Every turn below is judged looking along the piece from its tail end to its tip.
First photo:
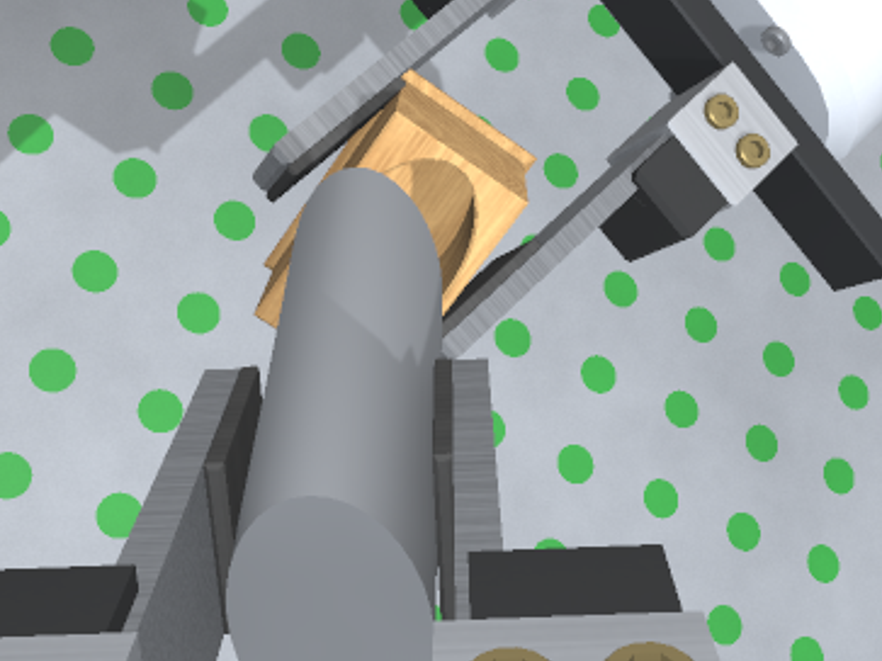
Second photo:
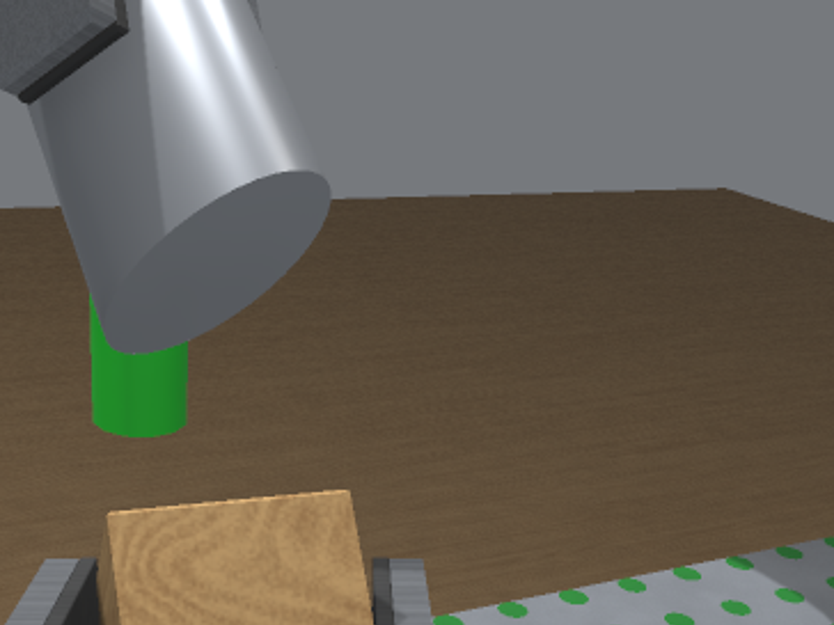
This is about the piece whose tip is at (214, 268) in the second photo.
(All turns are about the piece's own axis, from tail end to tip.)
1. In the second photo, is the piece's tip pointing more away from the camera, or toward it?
toward

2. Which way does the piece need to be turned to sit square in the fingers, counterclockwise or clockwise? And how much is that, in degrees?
1.4 degrees clockwise
